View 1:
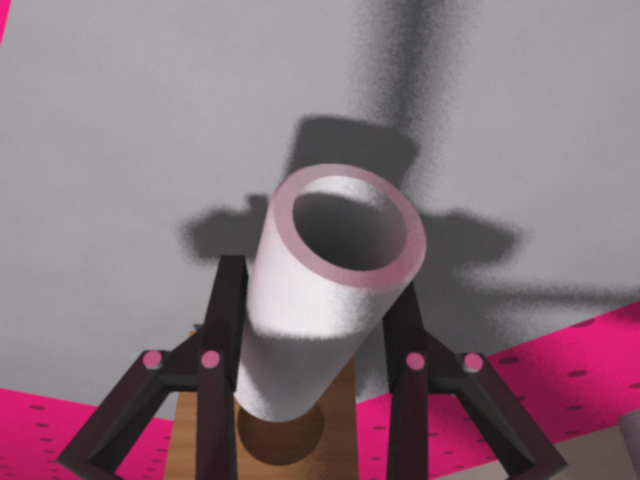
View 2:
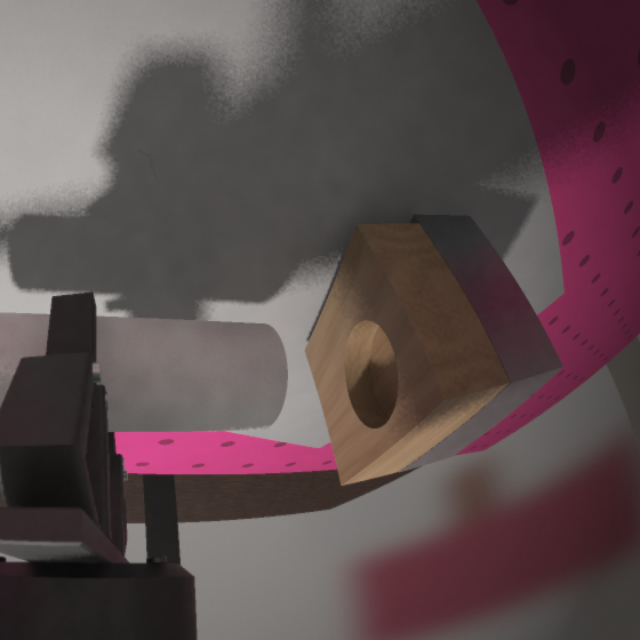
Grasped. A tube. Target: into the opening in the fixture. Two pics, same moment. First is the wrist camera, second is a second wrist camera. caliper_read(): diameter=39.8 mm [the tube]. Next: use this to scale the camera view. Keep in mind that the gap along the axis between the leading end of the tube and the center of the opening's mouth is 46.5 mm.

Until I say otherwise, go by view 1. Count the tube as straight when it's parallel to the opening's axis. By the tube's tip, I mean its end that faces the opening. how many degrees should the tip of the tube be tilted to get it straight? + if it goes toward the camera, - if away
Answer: +3°

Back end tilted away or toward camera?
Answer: toward

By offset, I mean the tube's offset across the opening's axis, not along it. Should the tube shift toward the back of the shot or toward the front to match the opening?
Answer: Toward the front

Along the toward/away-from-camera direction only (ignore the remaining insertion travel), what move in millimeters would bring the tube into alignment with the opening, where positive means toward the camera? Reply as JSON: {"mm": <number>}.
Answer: {"mm": 5.2}

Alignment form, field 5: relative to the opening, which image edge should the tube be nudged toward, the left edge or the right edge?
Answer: Left edge

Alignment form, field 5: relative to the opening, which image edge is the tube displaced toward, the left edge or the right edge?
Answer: Right edge
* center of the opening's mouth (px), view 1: [281, 418]
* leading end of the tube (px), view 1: [277, 372]
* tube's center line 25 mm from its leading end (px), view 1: [288, 349]
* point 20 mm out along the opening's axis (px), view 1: [278, 405]
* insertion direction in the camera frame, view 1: [-0.01, 0.59, 0.81]
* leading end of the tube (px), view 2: [261, 376]
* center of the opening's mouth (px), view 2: [368, 374]
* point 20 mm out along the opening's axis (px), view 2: [326, 381]
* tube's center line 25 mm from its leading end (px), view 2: [199, 376]
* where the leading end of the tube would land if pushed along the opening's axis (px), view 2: [365, 362]
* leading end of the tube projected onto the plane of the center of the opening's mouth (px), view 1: [282, 407]

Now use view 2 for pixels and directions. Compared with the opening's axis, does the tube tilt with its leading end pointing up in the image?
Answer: no

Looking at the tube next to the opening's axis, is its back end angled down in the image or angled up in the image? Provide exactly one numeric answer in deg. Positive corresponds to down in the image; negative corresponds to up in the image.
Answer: -6

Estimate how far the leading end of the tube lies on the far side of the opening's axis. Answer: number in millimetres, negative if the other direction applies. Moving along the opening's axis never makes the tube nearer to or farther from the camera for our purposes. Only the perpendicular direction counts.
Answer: 2.0

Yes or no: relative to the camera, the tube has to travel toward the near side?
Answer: Yes
